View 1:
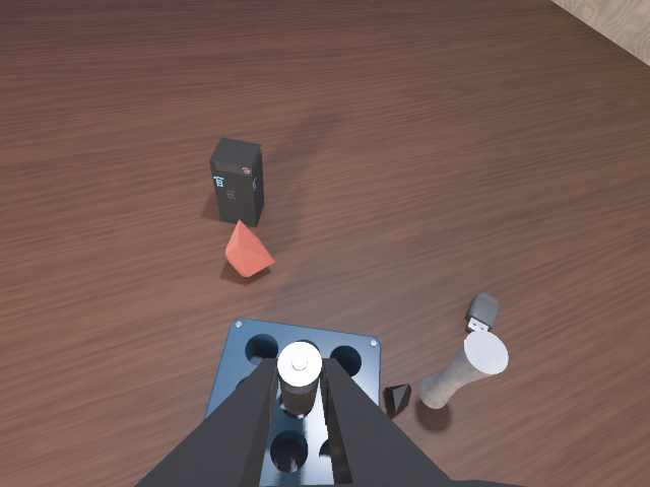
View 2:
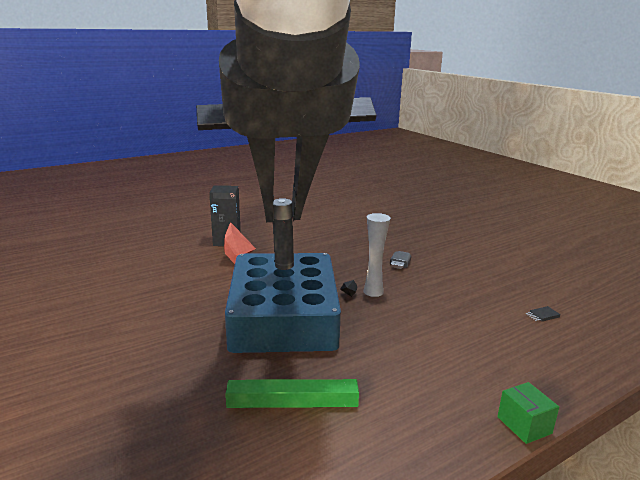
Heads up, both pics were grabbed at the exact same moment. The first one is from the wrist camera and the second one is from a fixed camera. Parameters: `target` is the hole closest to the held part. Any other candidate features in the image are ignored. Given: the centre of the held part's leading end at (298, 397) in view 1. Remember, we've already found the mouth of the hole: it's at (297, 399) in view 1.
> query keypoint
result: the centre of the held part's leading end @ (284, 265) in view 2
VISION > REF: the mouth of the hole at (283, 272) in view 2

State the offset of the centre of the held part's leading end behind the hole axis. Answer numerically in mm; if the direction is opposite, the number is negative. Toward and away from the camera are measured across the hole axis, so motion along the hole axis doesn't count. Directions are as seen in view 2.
0

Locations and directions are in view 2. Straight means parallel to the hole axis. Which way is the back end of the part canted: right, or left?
It's canted left.

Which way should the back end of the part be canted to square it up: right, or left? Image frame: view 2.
It should be canted right.

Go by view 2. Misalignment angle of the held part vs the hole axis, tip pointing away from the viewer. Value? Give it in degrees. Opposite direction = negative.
2

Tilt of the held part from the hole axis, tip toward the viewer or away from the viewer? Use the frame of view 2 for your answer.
Away
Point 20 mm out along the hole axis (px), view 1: (298, 390)
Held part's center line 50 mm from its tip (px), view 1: (299, 372)
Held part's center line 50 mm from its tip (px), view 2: (282, 217)
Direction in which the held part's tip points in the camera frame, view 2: [0.01, 0.90, 0.43]
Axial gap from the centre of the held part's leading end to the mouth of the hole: 8 mm
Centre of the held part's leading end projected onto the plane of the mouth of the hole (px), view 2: (284, 272)
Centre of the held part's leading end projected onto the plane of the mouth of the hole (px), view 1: (298, 400)

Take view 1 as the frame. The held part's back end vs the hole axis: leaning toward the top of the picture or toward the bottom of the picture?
Down

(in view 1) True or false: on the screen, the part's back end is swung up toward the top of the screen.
False
